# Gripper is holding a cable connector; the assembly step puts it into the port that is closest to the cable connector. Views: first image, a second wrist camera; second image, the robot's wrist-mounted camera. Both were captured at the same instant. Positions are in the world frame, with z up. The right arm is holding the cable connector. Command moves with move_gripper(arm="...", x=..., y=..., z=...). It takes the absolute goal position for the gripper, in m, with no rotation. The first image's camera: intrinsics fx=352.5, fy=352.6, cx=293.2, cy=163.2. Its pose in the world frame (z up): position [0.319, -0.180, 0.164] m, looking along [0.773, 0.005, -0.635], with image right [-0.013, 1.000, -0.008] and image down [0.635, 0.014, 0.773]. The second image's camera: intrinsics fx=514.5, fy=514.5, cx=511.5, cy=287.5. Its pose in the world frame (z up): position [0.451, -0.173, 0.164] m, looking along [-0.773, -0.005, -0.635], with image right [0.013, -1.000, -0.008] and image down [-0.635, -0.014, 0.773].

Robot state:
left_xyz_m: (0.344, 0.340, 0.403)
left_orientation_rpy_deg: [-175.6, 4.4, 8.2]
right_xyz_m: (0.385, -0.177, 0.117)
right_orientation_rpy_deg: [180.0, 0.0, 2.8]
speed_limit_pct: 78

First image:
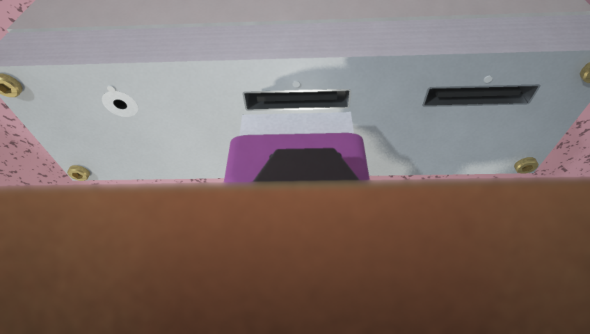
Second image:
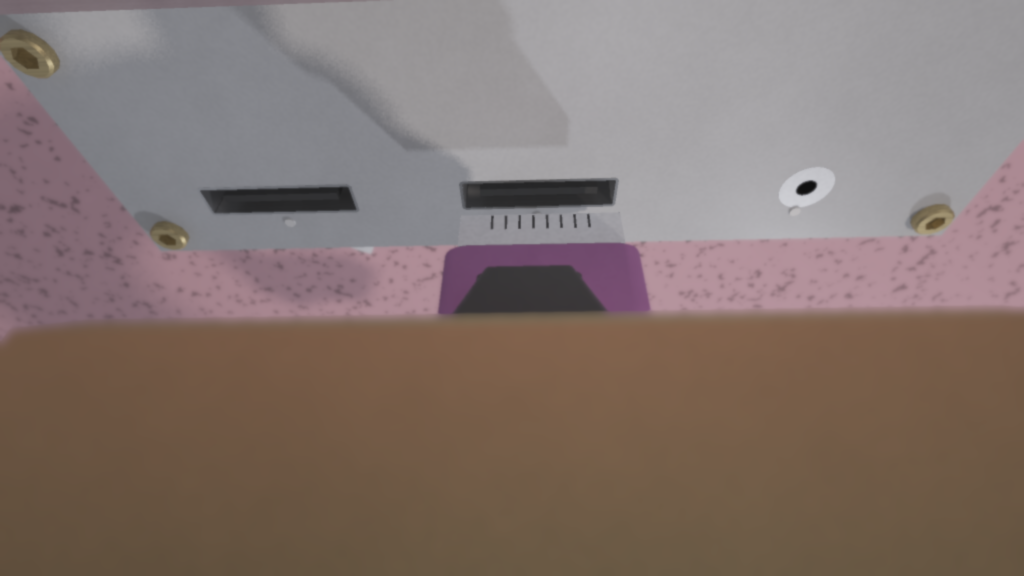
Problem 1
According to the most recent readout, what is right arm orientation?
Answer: [180.0, 0.0, 2.8]
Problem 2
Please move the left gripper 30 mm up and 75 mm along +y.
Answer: move_gripper(arm="left", x=0.344, y=0.415, z=0.433)
